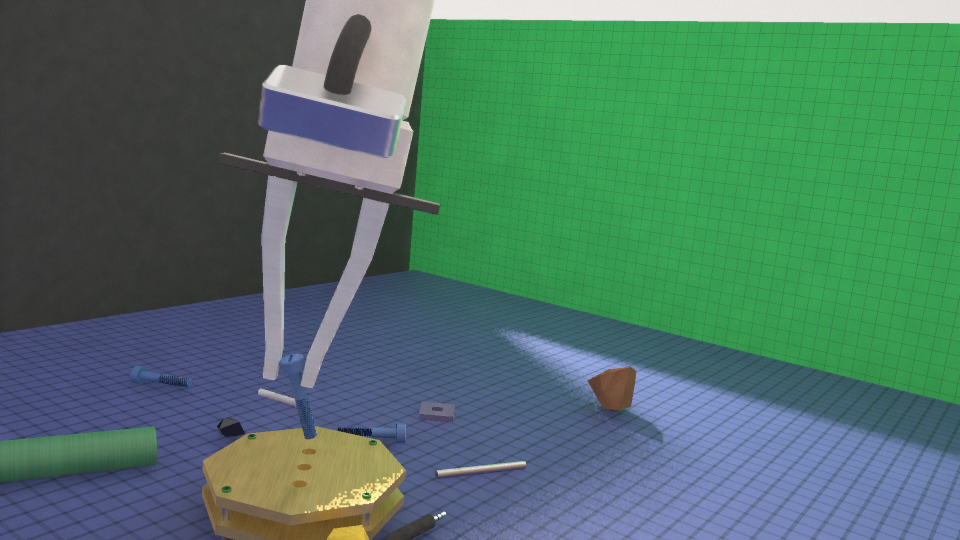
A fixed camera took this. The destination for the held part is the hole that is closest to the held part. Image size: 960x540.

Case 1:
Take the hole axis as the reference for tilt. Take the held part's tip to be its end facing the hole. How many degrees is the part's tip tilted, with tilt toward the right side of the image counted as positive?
15.7°
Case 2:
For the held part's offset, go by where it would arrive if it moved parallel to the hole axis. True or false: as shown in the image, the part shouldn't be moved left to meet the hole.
False
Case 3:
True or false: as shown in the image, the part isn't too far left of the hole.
True
